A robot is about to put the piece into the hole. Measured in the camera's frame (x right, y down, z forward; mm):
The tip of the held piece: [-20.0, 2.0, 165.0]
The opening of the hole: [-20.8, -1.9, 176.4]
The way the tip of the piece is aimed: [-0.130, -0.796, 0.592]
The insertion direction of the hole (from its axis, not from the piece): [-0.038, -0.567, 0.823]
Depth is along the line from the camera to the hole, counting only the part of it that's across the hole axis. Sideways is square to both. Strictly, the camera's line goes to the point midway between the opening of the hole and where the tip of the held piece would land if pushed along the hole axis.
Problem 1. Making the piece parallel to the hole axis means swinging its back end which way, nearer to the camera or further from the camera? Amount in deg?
nearer, 17.7 deg
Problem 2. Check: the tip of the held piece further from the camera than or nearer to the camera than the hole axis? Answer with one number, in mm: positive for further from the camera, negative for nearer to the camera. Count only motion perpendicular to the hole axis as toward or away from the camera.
-3.3
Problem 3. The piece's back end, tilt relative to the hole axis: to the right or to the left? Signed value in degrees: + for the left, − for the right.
-8.2
